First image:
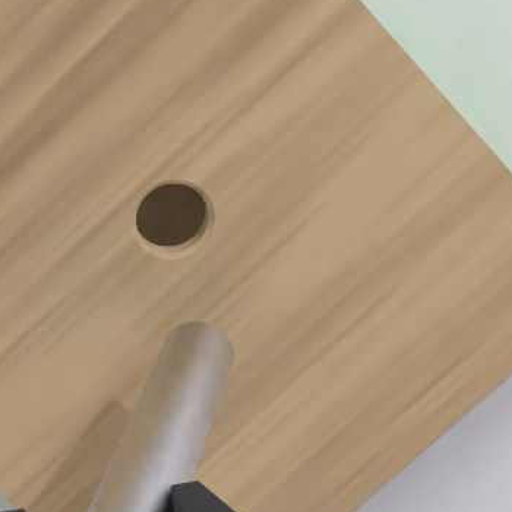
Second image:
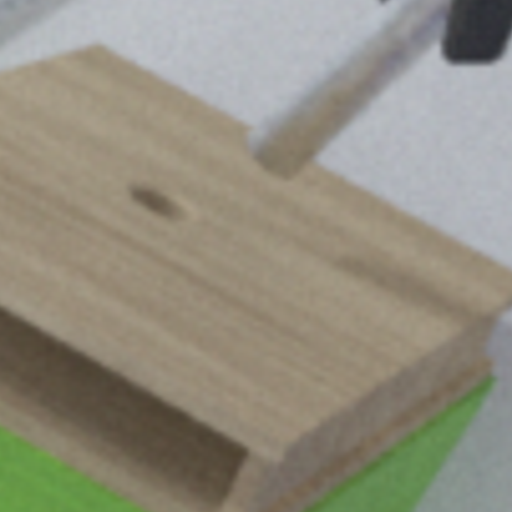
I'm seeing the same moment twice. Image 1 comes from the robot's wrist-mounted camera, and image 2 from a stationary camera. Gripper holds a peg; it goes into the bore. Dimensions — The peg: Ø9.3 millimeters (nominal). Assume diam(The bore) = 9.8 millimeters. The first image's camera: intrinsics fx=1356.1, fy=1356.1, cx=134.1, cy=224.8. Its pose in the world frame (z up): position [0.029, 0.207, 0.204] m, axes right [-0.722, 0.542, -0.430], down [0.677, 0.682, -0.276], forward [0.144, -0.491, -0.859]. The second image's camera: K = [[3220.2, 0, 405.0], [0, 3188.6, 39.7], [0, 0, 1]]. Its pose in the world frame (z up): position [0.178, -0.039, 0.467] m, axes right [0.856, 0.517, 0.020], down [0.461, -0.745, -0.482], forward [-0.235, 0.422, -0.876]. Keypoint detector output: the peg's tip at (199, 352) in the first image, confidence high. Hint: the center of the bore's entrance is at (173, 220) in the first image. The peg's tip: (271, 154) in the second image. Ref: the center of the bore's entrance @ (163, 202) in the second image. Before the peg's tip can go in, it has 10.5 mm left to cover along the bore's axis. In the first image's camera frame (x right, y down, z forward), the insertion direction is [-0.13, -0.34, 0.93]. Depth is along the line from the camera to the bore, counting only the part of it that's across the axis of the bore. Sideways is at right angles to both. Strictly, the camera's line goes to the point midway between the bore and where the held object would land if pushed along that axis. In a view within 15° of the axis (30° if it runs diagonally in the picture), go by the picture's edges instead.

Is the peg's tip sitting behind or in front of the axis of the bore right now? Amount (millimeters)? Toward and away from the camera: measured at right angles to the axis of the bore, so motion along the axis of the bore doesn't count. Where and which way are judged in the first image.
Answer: behind, 14.1 mm

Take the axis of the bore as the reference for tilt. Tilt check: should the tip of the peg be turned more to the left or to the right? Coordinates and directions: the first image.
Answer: left
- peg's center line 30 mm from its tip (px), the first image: (139, 499)
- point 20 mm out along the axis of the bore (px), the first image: (200, 276)
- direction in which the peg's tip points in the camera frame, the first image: [0.26, -0.46, 0.85]
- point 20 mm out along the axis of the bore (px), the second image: (217, 81)
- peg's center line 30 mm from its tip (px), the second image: (403, 31)
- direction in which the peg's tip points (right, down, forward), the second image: [-0.64, 0.61, 0.46]
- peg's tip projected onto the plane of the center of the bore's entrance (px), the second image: (243, 216)
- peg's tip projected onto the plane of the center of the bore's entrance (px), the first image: (185, 319)

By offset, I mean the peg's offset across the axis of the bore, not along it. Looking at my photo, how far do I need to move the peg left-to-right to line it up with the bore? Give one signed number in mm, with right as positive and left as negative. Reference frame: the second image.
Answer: -11.5 mm

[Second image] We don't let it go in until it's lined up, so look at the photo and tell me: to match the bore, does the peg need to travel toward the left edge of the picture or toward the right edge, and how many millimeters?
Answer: Toward the left edge, 11.5 mm
